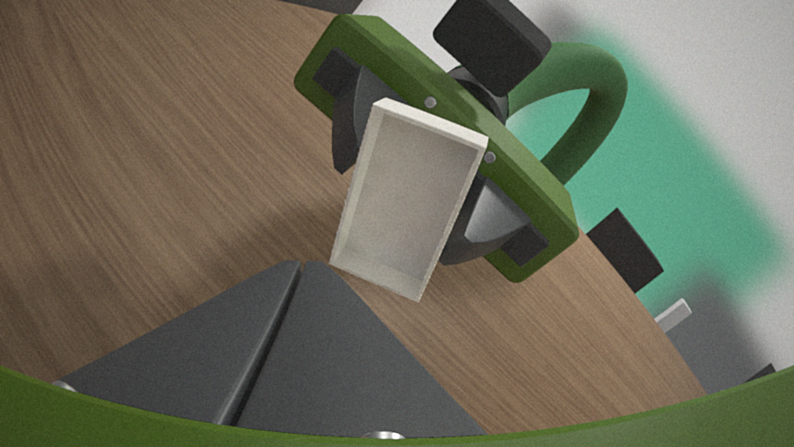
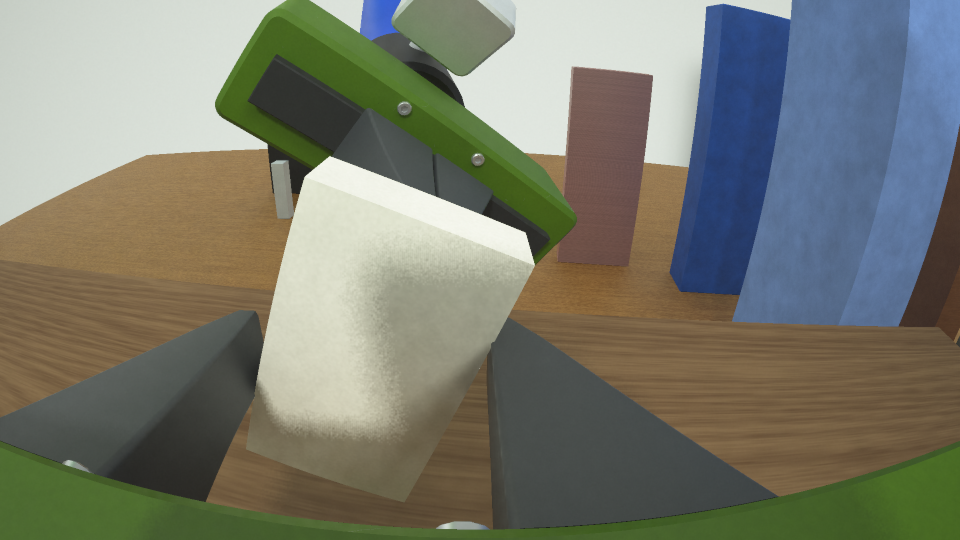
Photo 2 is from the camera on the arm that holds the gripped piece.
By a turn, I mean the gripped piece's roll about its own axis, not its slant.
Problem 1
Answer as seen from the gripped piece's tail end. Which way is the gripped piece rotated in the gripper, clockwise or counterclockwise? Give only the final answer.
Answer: clockwise

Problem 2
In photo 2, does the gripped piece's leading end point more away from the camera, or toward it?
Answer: away

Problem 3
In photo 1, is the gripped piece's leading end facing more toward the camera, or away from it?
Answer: toward

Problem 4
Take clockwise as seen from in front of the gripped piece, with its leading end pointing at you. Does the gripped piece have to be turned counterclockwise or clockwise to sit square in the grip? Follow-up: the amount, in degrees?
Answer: clockwise, 22°
